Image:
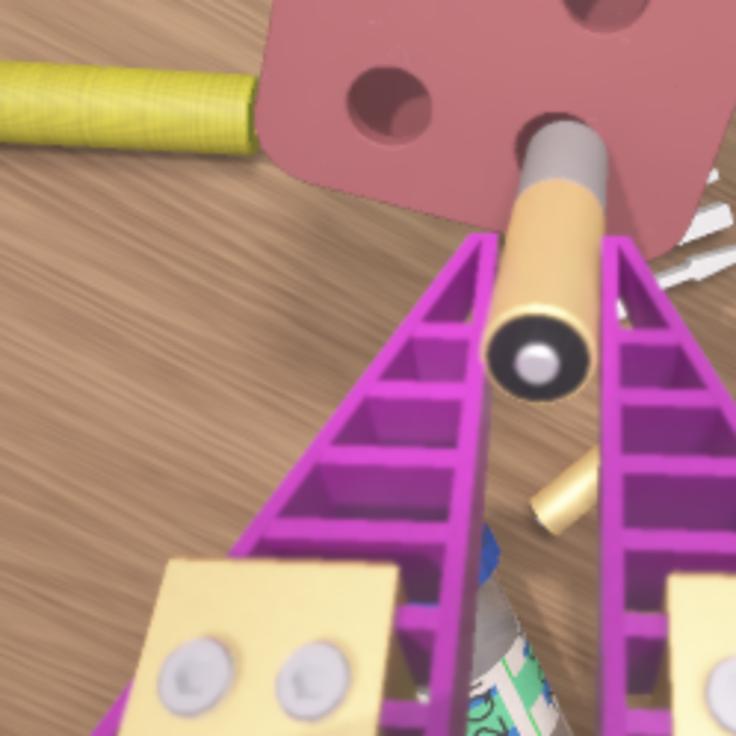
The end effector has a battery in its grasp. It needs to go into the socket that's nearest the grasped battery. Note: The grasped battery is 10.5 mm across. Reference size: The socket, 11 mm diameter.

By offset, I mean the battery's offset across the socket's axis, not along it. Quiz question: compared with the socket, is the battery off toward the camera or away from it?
Toward it
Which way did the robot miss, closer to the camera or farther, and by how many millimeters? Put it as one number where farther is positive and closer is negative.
-0.7 mm
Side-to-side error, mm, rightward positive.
1.4 mm
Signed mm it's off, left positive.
-1.4 mm
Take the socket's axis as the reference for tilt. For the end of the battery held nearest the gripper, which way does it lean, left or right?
left
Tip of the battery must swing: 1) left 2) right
1
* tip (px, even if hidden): [567, 157]
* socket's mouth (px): [556, 152]
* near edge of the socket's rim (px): [558, 114]
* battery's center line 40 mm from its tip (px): [541, 333]
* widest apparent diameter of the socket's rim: 83 px
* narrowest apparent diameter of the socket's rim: 76 px
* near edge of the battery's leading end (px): [569, 121]
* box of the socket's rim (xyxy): [515, 114, 597, 190]
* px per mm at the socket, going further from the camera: 6.9
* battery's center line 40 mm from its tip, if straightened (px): [559, 334]
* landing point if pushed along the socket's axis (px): [567, 148]
